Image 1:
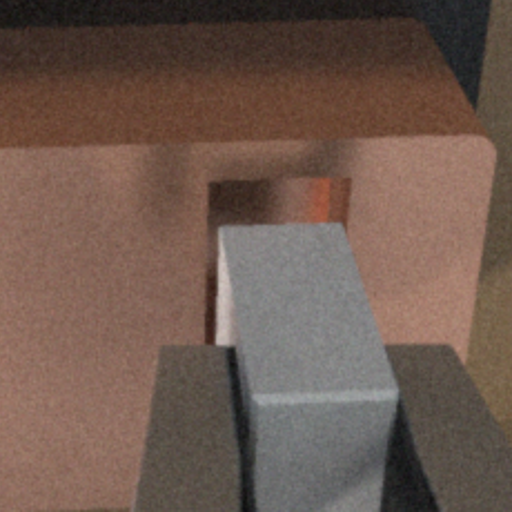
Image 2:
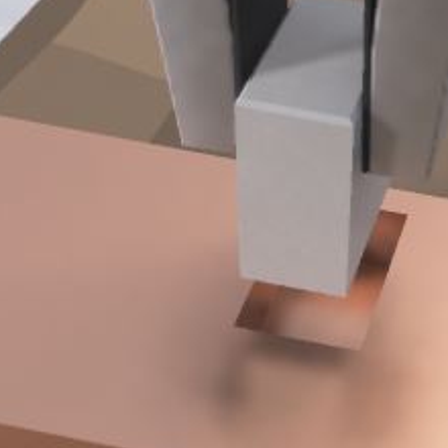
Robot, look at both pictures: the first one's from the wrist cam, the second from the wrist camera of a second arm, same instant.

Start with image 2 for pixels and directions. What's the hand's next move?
It's lined up and straight, so push it straight in.
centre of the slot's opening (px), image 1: [274, 279]
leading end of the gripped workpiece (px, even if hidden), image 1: [274, 313]
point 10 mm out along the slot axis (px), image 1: [287, 336]
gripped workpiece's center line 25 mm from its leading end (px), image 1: [313, 484]
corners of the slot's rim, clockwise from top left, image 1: [208, 181], [351, 177], [334, 369], [203, 373]
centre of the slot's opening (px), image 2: [325, 267]
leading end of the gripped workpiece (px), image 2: [319, 228]
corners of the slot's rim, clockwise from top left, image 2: [294, 193], [408, 214], [359, 351], [233, 326]
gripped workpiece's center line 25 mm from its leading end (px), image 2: [323, 64]
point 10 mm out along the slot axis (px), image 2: [326, 209]
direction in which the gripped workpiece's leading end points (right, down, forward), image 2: [-0.09, 0.68, 0.73]
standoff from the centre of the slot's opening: 0.64 cm
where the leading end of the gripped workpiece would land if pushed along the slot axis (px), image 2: [319, 264]
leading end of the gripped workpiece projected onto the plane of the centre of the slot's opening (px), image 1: [266, 278]
